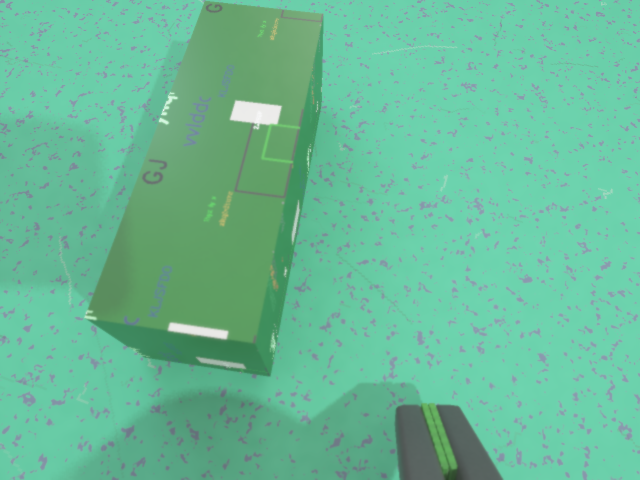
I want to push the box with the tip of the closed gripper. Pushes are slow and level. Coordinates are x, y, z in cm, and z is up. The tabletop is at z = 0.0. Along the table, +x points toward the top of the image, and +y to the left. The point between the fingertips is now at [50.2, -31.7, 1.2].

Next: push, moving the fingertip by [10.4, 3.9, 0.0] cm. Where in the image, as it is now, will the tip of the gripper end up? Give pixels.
[280, 89]

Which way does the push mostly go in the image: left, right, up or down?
up

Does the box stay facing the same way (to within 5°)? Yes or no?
No

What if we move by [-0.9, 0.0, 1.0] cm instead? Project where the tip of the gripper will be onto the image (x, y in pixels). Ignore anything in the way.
[440, 450]

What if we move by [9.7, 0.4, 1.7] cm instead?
[392, 68]

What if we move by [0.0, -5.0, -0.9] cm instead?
[609, 417]
